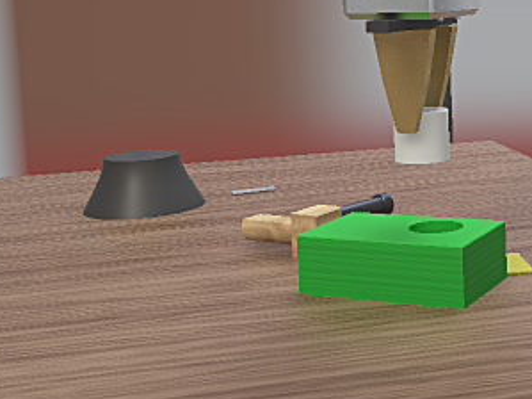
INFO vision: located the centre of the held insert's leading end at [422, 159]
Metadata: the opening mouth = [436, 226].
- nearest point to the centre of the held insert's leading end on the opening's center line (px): [433, 163]

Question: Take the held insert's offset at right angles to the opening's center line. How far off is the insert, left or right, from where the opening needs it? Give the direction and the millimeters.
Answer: 6 mm left

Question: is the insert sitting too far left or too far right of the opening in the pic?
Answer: too far left
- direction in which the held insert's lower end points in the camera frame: [0.03, 0.99, 0.10]
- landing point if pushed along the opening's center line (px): [425, 221]

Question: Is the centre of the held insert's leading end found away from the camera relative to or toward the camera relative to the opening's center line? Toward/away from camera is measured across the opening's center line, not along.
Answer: away
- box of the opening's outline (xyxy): [408, 220, 463, 233]
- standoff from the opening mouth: 35 mm
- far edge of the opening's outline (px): [435, 220]
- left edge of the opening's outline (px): [408, 228]
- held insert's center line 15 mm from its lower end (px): [421, 132]
